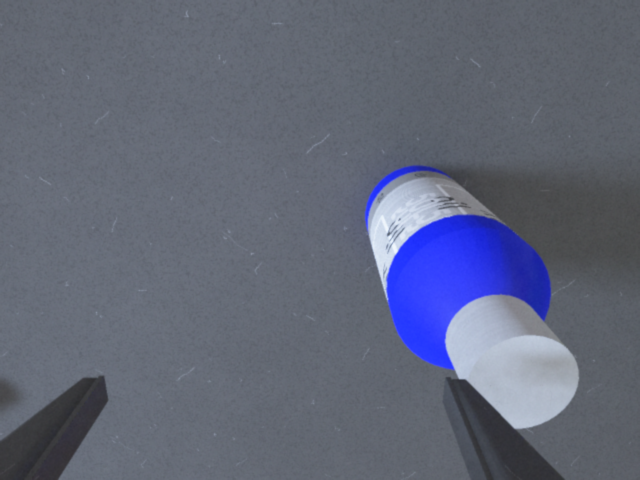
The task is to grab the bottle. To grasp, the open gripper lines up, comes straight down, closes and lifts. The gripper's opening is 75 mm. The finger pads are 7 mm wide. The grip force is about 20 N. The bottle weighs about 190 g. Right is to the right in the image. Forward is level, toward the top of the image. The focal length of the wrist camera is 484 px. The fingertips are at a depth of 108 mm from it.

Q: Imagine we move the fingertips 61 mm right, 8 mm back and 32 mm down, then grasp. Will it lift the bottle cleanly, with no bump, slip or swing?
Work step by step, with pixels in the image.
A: Open fingertips: (368, 342) and (627, 343)
Their height above the table: 130 mm
Way in: clear.
The fingers overlap it by 19 mm from their tips.
Width at the pads: 27 mm
Once gripped, the pads press on it head-on.
Weight: about 190 g
Center of mass: (442, 257), 0 mm horizontally from the middle of where it's gripped
The pads can hold that.
Answer: Yes
